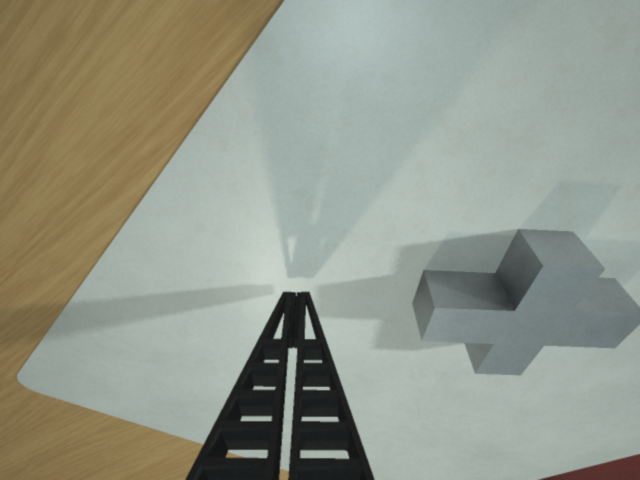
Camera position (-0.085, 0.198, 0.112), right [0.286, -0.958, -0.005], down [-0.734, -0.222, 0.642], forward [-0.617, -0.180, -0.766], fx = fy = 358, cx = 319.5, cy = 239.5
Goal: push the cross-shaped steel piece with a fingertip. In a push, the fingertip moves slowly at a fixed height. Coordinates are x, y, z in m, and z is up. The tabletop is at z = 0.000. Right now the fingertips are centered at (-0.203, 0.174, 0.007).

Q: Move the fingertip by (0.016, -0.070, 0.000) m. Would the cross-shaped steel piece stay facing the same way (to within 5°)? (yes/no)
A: yes
